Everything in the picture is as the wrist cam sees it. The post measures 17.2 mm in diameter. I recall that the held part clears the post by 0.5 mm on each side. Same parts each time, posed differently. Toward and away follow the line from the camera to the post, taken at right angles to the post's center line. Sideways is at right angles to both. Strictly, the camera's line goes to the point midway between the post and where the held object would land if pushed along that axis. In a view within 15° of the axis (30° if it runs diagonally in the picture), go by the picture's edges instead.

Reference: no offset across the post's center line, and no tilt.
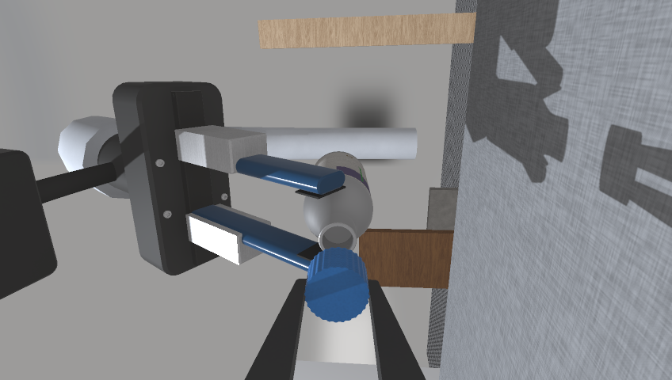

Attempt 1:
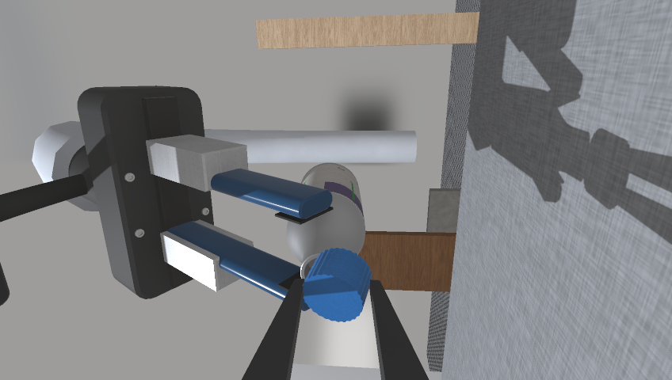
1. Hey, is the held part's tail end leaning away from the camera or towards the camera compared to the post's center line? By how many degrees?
Away, 13°
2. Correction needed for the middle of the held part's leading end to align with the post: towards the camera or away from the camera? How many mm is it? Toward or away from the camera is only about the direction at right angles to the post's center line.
Away, 4 mm
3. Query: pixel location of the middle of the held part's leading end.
(343, 271)
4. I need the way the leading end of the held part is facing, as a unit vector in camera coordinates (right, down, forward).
[0.30, -0.49, 0.82]
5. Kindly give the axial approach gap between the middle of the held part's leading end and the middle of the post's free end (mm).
4 mm

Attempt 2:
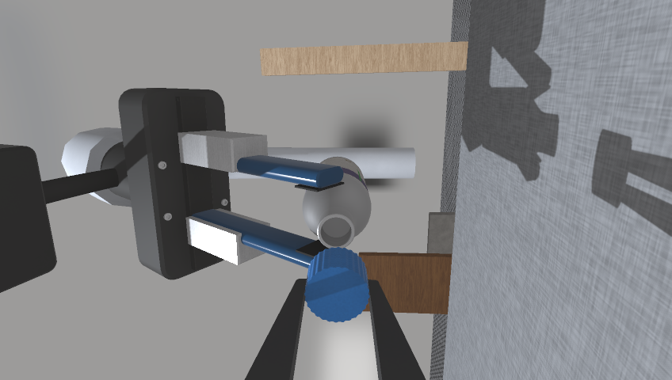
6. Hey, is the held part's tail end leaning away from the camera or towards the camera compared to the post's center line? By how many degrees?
Away, 4°
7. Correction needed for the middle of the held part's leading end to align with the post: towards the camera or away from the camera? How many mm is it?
Towards, 5 mm
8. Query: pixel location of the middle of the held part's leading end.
(337, 273)
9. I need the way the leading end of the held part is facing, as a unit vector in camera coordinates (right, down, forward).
[0.01, -0.31, 0.95]
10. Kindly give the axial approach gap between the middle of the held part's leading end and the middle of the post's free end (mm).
30 mm

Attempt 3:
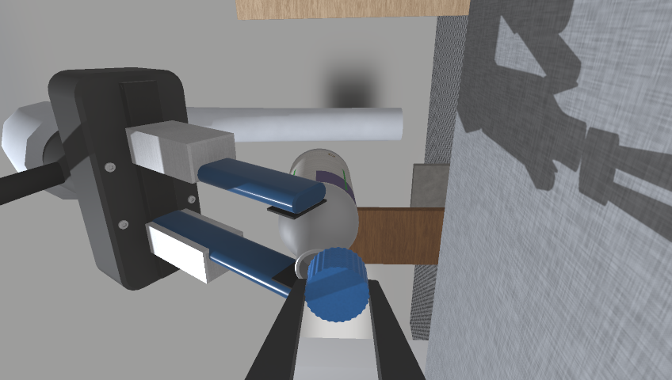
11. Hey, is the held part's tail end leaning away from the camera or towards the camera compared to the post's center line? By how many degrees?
Towards, 4°
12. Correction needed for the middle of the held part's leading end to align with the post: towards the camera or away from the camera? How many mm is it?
Towards, 1 mm
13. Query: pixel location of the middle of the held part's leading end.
(337, 273)
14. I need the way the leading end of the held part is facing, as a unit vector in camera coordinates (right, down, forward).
[0.01, -0.31, 0.95]
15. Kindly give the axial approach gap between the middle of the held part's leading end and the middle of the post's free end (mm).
2 mm

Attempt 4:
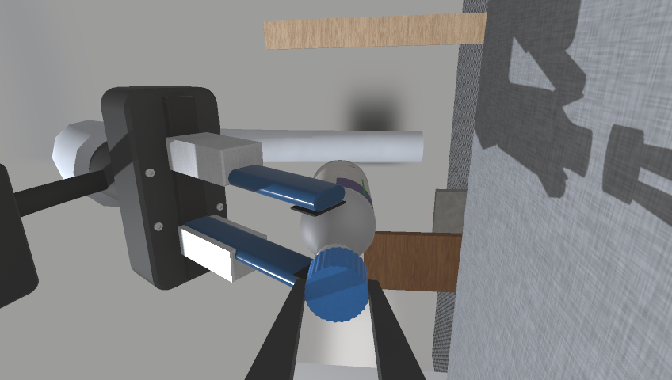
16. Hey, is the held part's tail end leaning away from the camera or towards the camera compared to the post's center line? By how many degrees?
Towards, 1°
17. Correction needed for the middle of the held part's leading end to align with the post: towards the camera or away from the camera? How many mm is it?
Away, 2 mm
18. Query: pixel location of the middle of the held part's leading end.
(338, 273)
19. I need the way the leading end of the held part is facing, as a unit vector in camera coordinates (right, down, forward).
[0.05, -0.29, 0.96]
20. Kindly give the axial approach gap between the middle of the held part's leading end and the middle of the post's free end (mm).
12 mm

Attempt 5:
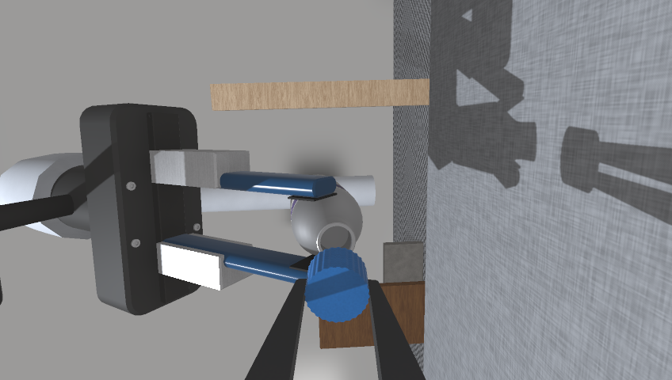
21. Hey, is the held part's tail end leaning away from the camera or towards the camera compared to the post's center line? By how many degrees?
Away, 6°
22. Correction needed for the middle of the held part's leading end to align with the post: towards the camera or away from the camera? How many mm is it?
Towards, 4 mm
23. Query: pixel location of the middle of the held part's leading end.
(337, 273)
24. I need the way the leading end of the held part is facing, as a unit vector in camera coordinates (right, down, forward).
[0.01, -0.31, 0.95]
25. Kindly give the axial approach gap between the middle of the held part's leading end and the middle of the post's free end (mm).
22 mm

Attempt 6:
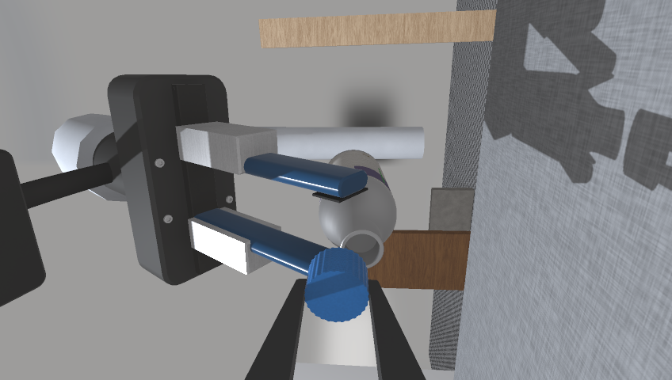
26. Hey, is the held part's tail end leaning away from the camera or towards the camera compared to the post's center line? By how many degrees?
Away, 5°
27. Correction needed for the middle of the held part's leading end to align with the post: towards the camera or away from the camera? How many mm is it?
Towards, 4 mm
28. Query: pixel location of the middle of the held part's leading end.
(338, 272)
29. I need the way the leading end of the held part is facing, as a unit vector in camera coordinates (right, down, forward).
[0.05, -0.40, 0.91]
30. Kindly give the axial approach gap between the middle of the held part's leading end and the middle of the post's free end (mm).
9 mm

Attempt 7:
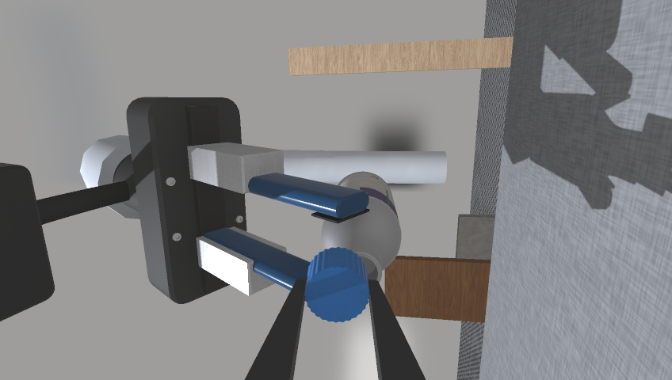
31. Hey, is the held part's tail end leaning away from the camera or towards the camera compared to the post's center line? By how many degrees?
Away, 4°
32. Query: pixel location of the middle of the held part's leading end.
(337, 273)
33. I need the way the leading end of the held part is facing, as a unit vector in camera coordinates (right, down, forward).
[0.01, -0.31, 0.95]
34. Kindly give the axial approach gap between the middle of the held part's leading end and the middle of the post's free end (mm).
2 mm
